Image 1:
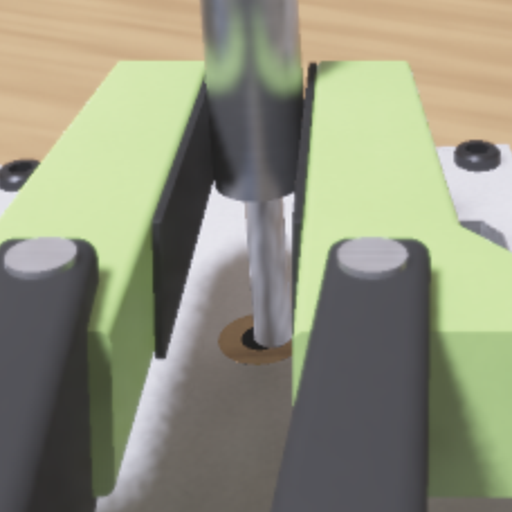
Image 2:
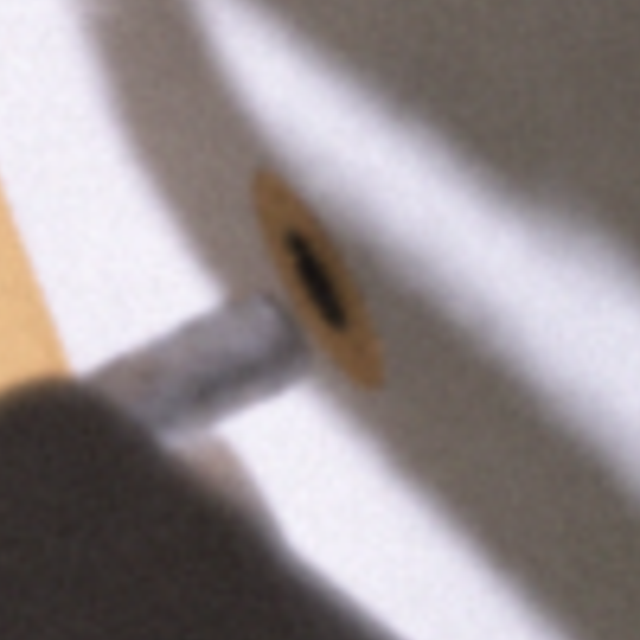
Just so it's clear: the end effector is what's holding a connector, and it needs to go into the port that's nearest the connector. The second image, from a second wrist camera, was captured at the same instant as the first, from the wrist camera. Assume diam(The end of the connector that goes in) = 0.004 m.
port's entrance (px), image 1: (261, 338)
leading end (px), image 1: (274, 340)
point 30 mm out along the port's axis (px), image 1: (251, 73)
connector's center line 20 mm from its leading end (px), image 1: (260, 160)
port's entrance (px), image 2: (316, 280)
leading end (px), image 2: (290, 328)
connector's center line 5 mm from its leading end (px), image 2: (158, 394)
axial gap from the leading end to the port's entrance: 2.7 mm
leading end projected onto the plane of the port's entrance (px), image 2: (363, 295)
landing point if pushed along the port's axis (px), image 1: (274, 363)
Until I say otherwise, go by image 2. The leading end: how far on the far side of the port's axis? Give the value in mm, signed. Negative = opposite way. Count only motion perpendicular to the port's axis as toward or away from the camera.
-4.7
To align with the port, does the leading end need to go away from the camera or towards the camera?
away
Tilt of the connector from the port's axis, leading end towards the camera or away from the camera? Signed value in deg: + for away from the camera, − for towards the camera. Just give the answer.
0
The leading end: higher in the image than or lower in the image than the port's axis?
lower
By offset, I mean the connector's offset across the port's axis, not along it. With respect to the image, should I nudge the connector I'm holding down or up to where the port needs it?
up
